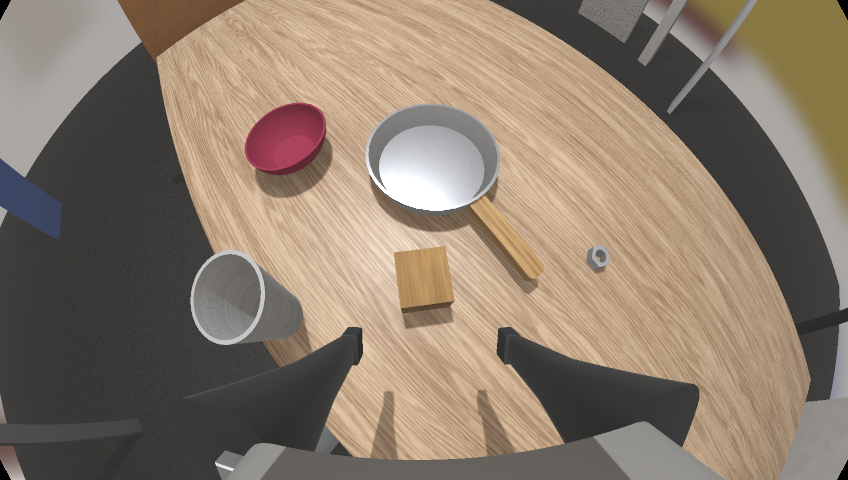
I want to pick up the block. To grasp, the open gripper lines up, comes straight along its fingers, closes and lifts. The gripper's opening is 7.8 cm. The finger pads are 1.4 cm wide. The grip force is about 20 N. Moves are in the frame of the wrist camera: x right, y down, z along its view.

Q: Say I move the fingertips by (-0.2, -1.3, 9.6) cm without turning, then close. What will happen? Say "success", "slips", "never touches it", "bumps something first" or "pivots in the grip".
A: never touches it

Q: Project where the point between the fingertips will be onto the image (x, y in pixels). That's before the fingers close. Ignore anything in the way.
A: (425, 291)

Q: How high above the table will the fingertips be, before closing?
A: 4.8 cm

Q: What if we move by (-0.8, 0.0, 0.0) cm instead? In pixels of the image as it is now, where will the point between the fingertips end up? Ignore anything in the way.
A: (417, 343)

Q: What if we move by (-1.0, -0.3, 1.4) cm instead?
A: (414, 330)

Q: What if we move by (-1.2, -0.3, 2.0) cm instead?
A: (411, 328)

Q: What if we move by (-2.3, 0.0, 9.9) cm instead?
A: (402, 305)
